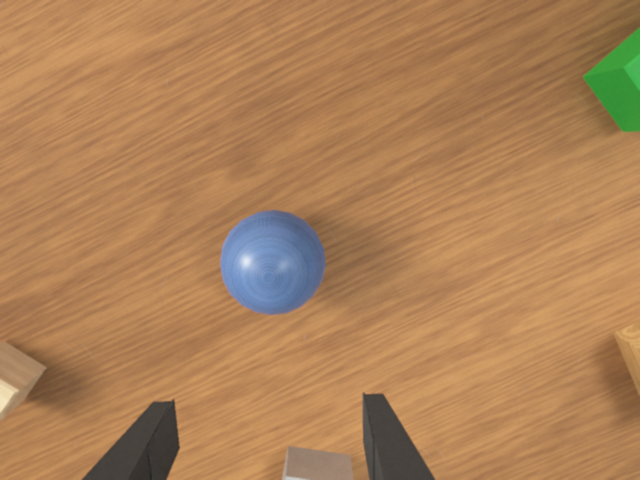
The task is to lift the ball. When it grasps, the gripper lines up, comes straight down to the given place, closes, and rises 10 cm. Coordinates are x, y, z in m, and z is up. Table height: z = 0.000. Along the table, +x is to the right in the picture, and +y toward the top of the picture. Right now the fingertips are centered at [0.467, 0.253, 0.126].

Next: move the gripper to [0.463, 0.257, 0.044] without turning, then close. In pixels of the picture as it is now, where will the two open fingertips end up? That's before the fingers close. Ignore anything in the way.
[215, 314] and [335, 310]

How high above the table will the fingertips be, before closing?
0.044 m

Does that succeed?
No
